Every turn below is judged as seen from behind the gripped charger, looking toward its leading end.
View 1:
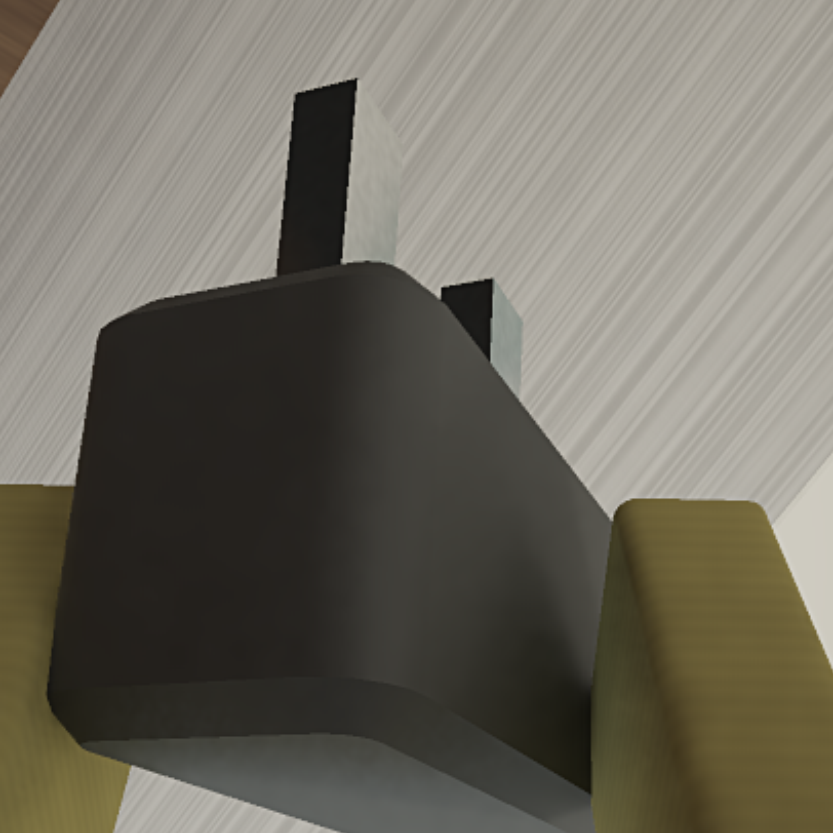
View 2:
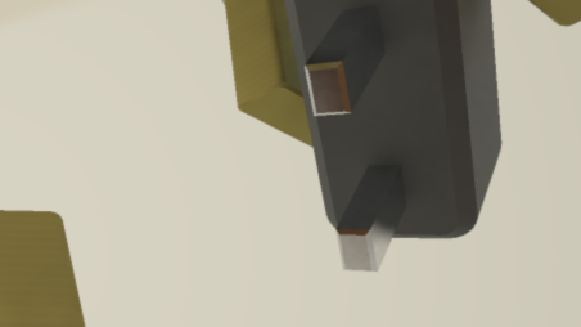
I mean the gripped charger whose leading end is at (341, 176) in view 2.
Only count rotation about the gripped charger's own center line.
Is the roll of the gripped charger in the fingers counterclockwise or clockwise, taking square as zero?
counterclockwise
